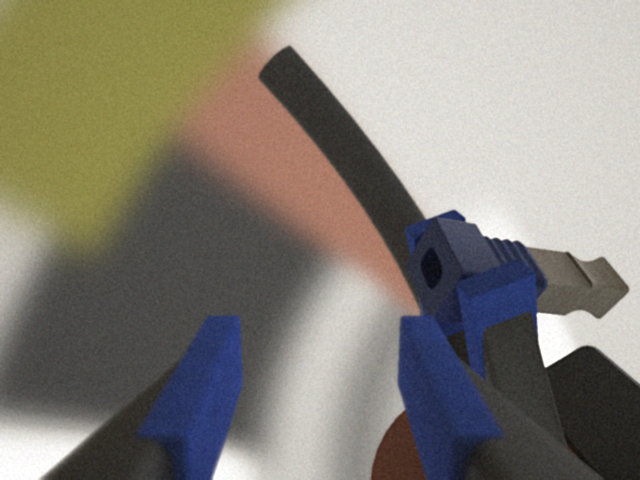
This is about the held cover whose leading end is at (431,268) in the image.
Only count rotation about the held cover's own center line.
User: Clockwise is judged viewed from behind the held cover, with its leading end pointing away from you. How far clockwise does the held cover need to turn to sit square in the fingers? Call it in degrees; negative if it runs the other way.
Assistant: 17
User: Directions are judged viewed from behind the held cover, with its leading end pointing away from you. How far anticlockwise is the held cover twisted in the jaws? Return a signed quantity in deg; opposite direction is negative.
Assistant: 17
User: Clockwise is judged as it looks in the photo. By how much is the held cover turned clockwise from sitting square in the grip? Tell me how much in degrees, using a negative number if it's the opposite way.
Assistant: 17
